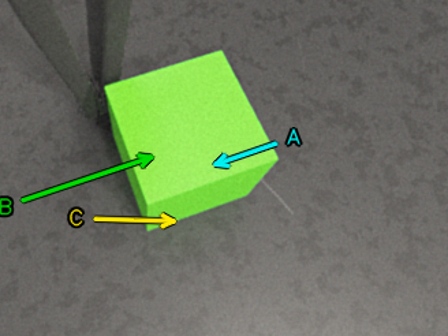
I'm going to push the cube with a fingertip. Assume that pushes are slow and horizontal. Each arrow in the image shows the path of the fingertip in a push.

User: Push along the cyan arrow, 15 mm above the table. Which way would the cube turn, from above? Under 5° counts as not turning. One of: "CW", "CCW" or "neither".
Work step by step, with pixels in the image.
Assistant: The push goes from (275, 143) to (215, 164).
In the image, it goes mostly left.
The center of mass is at (182, 145). Projected to the push's height, it's at (180, 154).
The push's line passes below the center of mass.
Pushing left, below the center of mass, turns it clockwise.
Answer: CW
